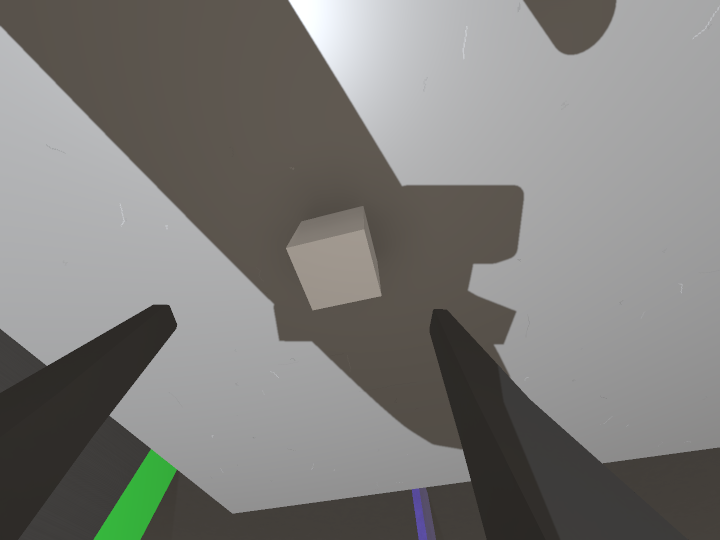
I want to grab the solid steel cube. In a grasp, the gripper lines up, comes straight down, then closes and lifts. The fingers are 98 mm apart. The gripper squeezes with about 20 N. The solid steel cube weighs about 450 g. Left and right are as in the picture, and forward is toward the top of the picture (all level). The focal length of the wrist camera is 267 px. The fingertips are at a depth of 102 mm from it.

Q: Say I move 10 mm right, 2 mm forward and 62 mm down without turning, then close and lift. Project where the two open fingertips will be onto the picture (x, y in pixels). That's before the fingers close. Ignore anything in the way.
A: (254, 244) and (423, 247)

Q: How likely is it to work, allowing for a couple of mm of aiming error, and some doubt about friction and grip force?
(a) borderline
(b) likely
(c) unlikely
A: b

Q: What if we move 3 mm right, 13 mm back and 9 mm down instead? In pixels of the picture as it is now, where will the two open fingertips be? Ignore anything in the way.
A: (204, 325) and (430, 329)

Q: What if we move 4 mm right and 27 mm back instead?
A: (204, 365) and (431, 368)

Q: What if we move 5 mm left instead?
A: (159, 314) and (417, 319)

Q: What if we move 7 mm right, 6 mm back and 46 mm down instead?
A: (242, 269) and (423, 272)
